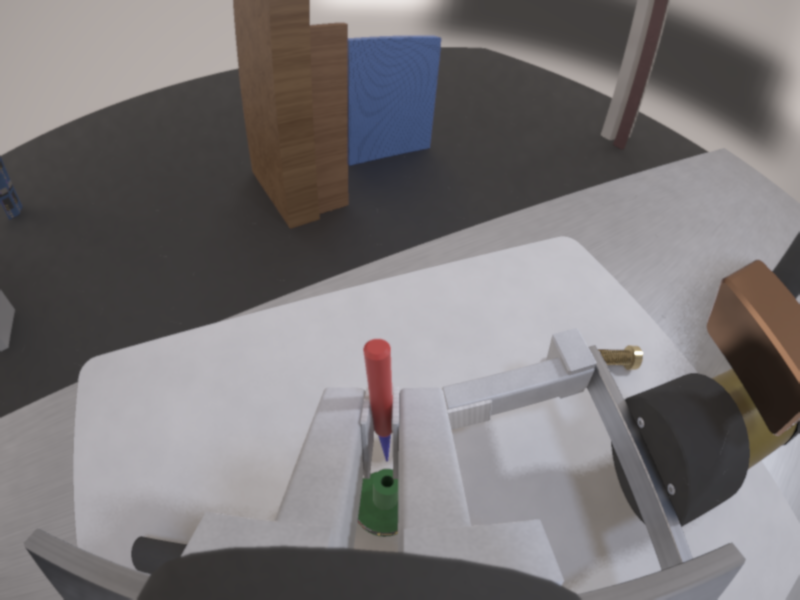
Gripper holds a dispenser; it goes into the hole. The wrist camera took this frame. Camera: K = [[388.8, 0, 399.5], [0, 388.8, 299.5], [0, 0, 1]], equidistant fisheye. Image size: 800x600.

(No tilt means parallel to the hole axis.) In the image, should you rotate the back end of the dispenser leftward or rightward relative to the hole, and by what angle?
Rightward, 4°
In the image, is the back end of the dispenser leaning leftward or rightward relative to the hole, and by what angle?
Leftward, 4°
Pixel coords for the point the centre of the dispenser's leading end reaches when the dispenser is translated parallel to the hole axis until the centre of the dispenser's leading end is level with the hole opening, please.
[386, 470]
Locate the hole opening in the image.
[387, 481]
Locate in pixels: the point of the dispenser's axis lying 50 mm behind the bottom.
[381, 398]
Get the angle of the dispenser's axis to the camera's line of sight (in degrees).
21°
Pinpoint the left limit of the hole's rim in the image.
[380, 480]
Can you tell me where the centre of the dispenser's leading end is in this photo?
[387, 460]
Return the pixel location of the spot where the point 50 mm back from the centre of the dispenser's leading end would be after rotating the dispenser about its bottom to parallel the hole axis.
[392, 401]
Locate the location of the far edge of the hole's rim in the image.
[387, 475]
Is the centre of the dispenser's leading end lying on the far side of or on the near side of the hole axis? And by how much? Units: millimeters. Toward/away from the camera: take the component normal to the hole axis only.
Far side, 4.8 mm
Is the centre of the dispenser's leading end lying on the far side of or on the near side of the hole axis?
Far side
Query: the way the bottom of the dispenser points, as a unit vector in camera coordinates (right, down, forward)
[0.01, 0.70, 0.71]
